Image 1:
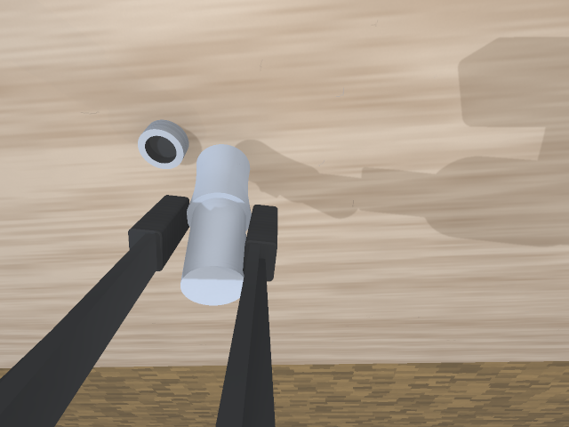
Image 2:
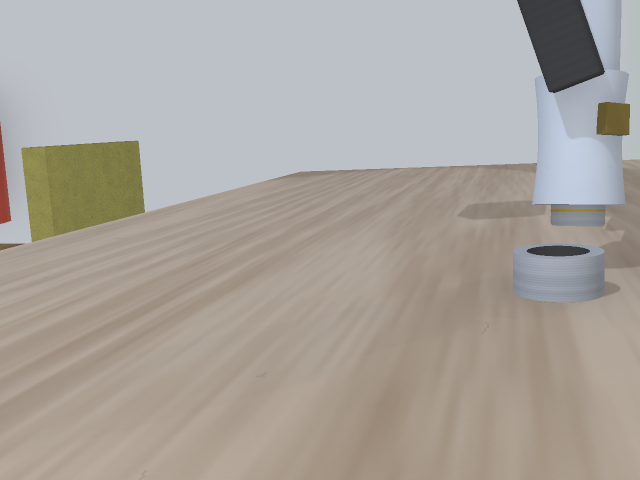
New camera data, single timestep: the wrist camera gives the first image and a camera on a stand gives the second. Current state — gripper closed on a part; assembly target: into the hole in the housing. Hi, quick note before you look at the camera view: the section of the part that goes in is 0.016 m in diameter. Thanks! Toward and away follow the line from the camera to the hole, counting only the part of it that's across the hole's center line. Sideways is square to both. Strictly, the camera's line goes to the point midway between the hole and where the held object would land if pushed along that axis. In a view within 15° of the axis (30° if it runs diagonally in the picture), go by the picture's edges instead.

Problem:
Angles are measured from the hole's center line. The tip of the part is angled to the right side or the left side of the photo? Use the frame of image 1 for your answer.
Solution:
It is angled to the left side.

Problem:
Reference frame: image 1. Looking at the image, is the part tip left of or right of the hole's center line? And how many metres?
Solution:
0.0311 m right
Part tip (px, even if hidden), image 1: (224, 161)
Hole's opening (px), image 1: (160, 150)
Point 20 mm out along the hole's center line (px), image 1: (147, 170)
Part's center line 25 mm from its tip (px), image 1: (221, 189)
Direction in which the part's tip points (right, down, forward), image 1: [-0.10, -0.65, 0.75]
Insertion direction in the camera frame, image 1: [0.02, -0.64, 0.77]
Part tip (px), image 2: (577, 225)
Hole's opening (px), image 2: (557, 250)
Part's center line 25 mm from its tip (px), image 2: (579, 145)
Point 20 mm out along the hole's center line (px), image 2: (557, 177)
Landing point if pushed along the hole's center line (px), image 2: (577, 232)
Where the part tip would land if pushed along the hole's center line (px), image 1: (224, 159)
